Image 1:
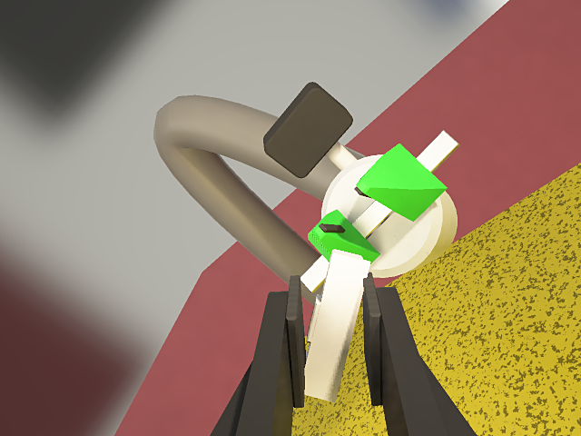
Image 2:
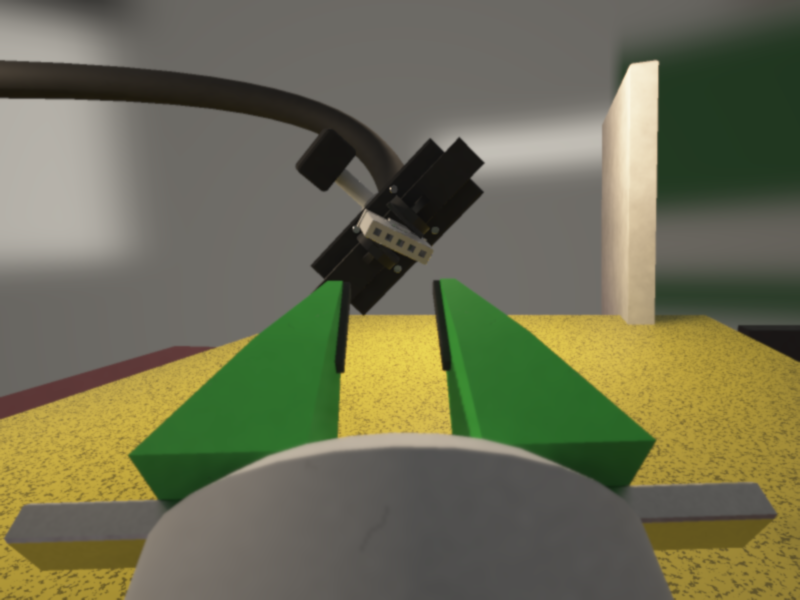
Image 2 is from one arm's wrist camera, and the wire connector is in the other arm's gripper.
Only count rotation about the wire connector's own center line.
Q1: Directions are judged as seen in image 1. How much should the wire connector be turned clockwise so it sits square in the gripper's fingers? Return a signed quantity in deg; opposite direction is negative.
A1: -17
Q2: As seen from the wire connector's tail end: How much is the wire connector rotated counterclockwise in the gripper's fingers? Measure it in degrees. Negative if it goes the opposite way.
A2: -17
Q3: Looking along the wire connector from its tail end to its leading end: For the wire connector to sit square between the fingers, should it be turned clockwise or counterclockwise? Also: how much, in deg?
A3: counterclockwise, 17 degrees
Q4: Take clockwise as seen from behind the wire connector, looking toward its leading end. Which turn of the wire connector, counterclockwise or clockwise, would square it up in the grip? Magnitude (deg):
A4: counterclockwise, 17 degrees
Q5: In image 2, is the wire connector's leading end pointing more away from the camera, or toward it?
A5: toward
